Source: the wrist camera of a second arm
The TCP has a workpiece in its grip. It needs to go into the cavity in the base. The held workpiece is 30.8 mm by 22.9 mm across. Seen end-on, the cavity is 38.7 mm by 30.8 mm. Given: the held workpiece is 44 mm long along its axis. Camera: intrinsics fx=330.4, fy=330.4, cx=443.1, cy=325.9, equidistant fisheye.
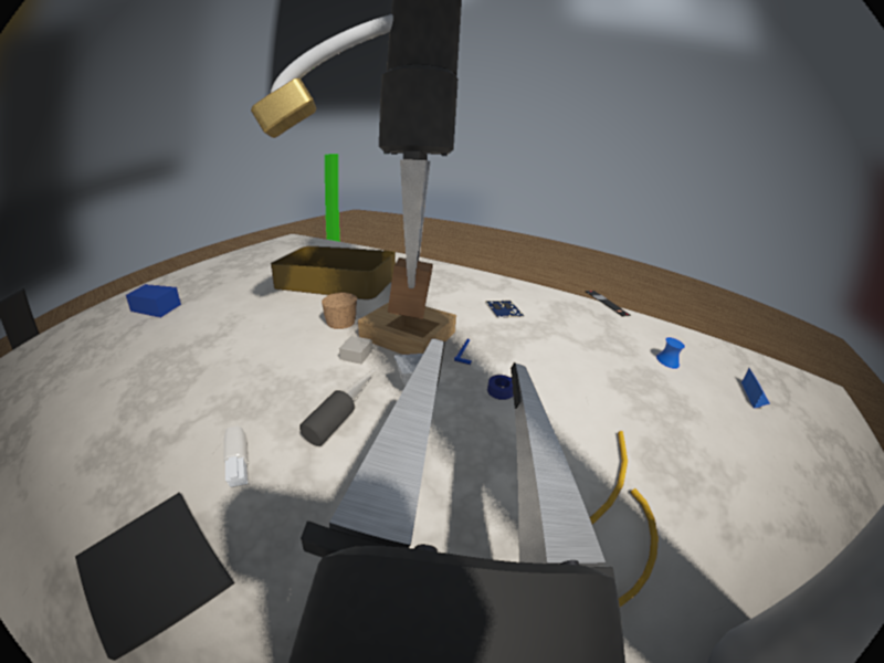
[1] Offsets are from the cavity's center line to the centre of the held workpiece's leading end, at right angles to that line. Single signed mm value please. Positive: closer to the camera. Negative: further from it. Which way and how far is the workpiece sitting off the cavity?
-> -4
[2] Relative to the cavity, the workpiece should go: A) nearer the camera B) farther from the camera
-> A
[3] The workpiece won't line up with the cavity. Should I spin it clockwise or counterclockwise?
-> Spin it 27° clockwise.
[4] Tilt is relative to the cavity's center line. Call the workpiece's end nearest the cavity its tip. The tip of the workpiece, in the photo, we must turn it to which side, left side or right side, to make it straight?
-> right
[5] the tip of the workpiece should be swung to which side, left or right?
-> right
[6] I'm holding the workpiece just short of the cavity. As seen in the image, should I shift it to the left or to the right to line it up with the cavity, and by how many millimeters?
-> To the right, 6 mm
